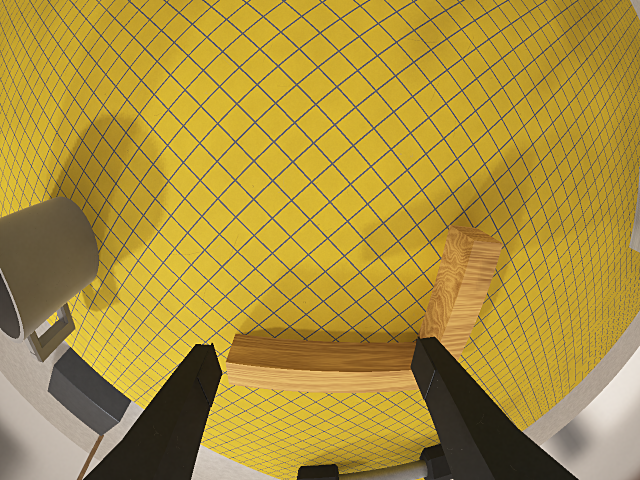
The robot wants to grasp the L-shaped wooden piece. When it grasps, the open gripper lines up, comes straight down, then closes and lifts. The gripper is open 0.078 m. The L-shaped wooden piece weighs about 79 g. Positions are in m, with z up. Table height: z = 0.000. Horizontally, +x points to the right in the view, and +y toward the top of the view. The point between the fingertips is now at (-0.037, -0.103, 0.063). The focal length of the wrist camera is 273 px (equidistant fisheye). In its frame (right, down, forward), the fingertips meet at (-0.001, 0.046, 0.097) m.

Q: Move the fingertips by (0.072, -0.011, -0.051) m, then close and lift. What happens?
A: It's held firmly, and lifts cleanly.

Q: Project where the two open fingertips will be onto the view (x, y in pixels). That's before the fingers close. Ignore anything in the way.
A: (371, 310) and (485, 298)

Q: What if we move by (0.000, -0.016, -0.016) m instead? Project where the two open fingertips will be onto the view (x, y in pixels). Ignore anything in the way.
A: (233, 360) and (397, 355)

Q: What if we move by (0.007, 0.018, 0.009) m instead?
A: (218, 338) and (447, 328)

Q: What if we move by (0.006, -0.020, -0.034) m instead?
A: (252, 342) and (397, 336)

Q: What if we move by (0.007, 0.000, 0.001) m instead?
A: (234, 361) and (431, 352)

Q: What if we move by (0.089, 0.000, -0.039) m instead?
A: (409, 303) and (519, 289)

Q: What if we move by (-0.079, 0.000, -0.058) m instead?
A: (133, 284) and (243, 286)
